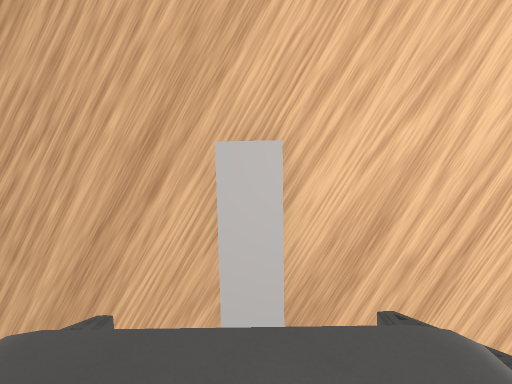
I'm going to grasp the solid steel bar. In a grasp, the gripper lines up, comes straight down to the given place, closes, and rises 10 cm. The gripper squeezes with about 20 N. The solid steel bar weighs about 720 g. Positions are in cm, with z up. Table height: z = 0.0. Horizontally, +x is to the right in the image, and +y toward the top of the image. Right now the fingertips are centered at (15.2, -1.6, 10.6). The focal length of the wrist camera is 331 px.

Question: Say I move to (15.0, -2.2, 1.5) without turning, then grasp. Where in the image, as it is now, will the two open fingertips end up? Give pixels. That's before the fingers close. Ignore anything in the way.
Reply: (171, 262) and (327, 259)

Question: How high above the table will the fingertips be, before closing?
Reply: 1.5 cm

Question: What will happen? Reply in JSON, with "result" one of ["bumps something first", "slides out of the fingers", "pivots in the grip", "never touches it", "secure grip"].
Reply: {"result": "never touches it"}

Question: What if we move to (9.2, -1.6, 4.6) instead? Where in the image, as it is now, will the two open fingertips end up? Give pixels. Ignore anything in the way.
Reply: (59, 268) and (236, 265)

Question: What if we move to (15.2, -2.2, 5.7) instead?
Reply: (154, 286) and (346, 283)

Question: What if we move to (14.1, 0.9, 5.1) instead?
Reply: (136, 230) and (324, 225)

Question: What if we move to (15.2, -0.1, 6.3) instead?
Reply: (149, 253) and (350, 249)

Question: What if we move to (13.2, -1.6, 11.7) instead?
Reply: (49, 335) and (332, 331)

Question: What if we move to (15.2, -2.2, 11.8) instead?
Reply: (100, 352) and (386, 348)
